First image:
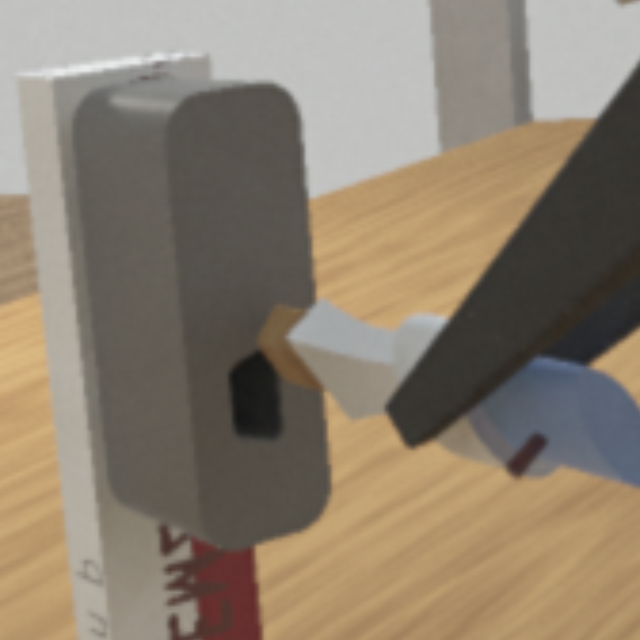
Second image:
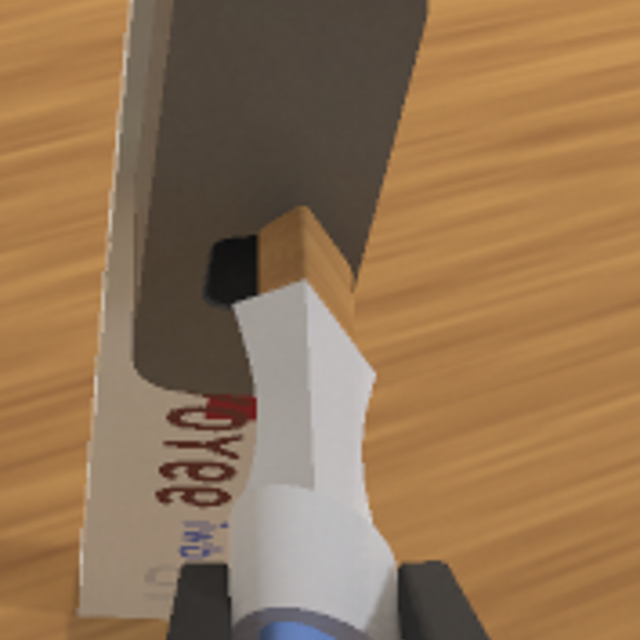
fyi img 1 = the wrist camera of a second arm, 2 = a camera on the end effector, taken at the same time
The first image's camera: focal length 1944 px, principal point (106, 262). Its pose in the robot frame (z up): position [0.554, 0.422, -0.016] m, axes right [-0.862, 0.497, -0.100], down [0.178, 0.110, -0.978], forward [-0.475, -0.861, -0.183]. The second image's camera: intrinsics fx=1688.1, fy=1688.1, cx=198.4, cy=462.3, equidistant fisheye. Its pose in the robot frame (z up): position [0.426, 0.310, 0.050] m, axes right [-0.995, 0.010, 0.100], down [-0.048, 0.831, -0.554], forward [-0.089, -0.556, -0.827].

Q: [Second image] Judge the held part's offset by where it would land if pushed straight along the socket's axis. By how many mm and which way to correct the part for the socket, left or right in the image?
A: 6.1 mm left
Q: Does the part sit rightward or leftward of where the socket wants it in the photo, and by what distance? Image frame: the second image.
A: Rightward, 6.1 mm
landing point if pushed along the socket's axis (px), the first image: (280, 346)
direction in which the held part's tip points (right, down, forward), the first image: [-0.48, -0.10, 0.87]
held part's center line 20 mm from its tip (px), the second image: (309, 398)
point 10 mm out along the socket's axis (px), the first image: (295, 409)
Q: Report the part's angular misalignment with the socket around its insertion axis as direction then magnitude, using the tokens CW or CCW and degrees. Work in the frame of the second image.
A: CCW 34
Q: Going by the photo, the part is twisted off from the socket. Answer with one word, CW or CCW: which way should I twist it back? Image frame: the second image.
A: CW
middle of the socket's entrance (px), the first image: (255, 397)
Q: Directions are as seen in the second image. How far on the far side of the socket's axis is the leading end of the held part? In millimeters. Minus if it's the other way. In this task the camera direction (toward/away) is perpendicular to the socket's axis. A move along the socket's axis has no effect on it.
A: -5.7
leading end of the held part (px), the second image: (302, 245)
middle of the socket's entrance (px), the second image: (246, 275)
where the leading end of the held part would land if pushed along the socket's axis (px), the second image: (301, 237)
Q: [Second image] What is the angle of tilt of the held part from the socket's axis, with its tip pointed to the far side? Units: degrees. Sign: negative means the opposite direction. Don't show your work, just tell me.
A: 1
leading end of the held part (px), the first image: (284, 347)
